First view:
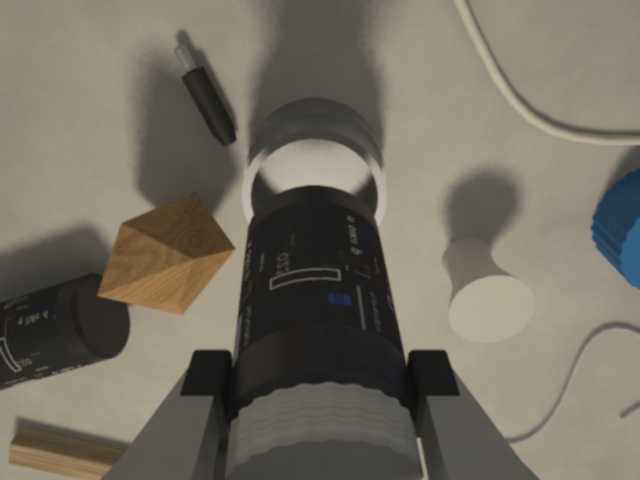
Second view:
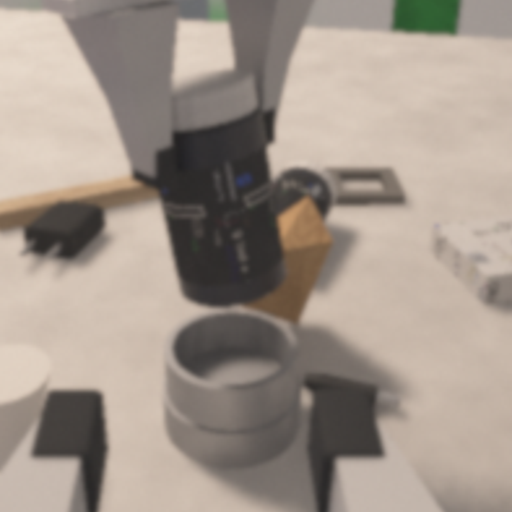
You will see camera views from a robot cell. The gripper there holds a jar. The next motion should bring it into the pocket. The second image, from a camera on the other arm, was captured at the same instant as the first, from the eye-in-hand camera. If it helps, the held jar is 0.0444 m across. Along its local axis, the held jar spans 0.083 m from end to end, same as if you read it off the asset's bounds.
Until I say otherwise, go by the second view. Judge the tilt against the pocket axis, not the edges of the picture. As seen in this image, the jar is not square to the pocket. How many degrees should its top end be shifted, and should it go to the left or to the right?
9.2 degrees, to the right

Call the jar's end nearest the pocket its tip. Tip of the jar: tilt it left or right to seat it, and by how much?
Left by 9.2°

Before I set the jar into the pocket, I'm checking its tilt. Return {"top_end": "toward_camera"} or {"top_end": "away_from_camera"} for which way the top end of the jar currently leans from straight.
{"top_end": "away_from_camera"}

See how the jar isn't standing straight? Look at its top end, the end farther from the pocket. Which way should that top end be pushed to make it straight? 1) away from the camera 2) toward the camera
2

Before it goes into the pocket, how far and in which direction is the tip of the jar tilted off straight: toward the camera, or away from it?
5.5° toward the camera

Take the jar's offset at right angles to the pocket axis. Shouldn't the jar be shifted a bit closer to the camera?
No

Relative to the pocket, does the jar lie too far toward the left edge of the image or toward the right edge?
It lies too far toward the right edge.

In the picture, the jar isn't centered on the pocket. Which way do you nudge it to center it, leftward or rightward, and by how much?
Leftward, 1.6 mm

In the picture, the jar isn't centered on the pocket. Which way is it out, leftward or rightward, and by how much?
Rightward, 1.6 mm
